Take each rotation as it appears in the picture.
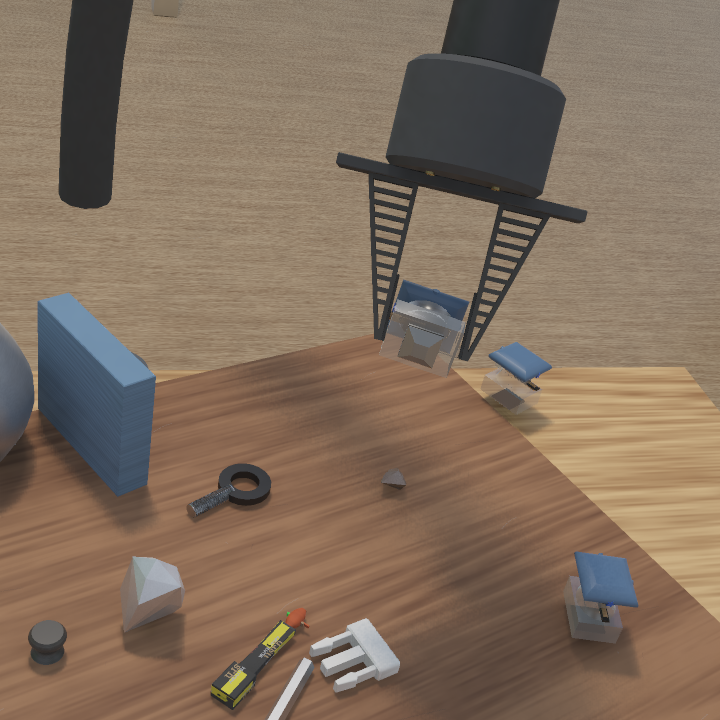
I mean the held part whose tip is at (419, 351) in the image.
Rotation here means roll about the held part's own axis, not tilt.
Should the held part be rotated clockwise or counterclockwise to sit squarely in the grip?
counterclockwise
